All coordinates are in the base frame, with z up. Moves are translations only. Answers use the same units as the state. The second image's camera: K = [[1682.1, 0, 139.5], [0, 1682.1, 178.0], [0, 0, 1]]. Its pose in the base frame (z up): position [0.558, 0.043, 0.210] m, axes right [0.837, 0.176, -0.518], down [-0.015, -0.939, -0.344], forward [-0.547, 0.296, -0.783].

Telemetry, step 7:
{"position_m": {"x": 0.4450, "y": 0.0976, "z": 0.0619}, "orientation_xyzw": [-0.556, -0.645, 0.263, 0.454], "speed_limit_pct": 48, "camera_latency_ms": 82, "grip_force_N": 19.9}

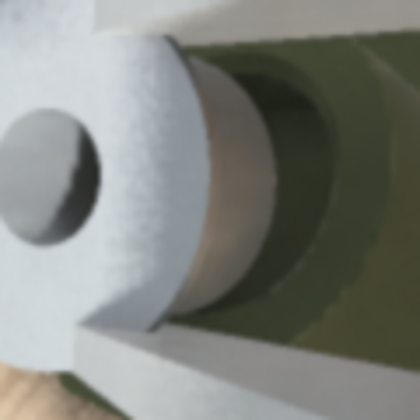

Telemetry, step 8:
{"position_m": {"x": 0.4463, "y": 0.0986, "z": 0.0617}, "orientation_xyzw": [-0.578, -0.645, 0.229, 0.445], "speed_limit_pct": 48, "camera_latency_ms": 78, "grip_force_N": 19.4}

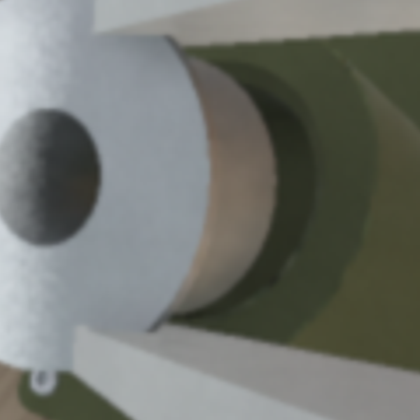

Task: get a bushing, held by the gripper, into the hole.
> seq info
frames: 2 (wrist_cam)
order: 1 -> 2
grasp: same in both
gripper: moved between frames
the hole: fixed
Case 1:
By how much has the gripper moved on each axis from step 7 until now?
{"x": 0.0013, "y": 0.0010, "z": -0.0002}
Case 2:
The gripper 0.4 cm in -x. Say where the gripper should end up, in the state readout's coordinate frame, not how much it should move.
{"x": 0.4423, "y": 0.0986, "z": 0.0617}
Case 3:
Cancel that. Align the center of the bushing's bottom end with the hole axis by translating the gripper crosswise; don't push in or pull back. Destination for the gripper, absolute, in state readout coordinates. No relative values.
{"x": 0.4453, "y": 0.1007, "z": 0.0617}
